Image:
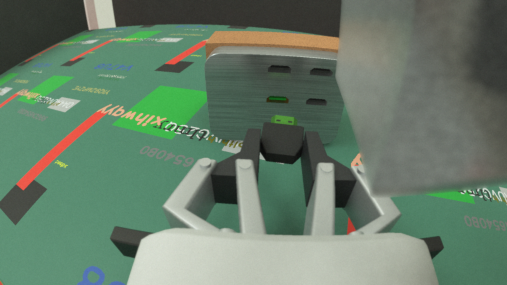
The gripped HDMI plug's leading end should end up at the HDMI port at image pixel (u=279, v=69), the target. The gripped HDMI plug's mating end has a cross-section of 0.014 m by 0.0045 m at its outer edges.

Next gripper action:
Swing the gripped HDMI plug's tail end 7° to the right and 8° toward the viewer, pivoting on its tip. Shift the gripped HDMI plug 16.7 mm toward the viewer. Then guide it straight in.
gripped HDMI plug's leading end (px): (284, 118)
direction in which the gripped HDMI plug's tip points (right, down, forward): [0.16, -0.73, 0.66]
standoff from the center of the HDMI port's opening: 30.3 mm
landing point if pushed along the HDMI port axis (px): (282, 93)
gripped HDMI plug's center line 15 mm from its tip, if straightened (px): (285, 135)
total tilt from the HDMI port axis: 11°
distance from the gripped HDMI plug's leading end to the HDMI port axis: 16.7 mm
